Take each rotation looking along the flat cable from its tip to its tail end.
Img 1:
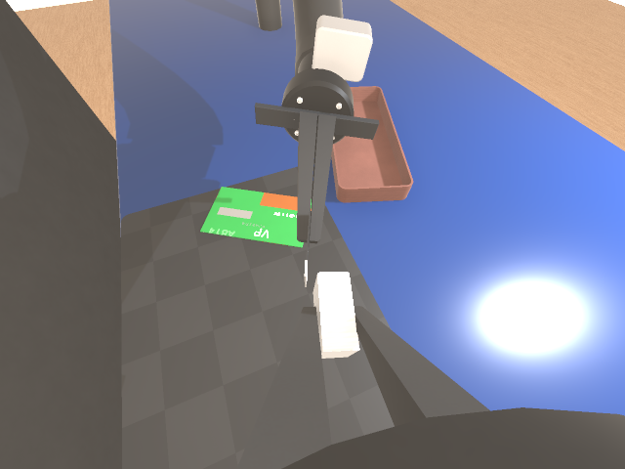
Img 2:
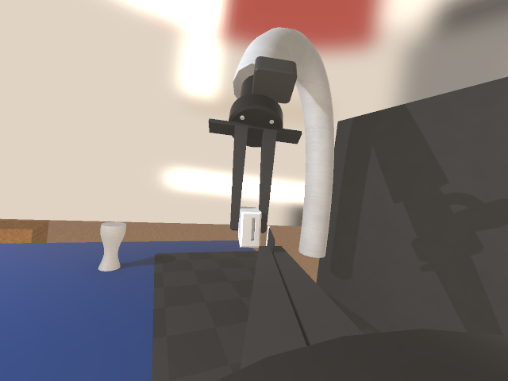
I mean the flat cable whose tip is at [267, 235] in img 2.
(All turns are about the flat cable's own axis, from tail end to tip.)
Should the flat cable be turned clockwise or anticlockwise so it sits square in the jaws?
Clockwise

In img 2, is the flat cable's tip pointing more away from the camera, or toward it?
Away

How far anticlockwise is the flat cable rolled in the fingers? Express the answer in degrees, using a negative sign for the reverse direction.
6
